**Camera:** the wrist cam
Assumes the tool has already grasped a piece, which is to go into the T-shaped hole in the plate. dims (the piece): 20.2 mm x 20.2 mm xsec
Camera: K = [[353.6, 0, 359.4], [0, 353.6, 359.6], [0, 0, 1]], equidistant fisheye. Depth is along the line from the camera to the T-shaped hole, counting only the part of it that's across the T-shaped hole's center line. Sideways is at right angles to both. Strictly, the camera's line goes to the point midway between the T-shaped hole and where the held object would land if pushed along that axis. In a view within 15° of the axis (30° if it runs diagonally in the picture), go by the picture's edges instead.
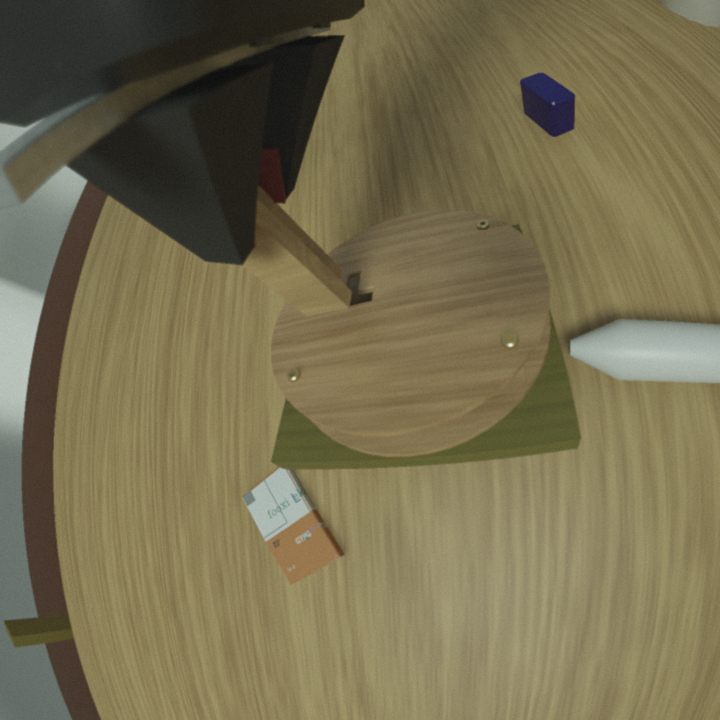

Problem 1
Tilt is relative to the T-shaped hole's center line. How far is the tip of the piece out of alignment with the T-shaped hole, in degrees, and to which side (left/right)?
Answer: 10 degrees, right
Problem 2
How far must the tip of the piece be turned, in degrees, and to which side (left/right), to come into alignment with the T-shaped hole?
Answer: 10 degrees, left
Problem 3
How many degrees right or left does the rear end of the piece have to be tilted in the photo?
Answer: 10° right.
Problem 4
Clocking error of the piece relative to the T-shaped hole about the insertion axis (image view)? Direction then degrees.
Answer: CW 7 deg
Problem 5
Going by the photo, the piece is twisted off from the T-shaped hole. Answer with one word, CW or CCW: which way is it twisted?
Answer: CW
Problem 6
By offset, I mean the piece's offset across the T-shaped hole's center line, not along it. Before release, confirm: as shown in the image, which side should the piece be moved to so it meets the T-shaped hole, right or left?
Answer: Right
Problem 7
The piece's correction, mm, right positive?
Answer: 7.2 mm
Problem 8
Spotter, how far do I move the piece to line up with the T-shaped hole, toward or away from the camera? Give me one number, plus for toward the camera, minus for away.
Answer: -7.8 mm
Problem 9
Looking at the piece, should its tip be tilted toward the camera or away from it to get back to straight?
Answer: toward
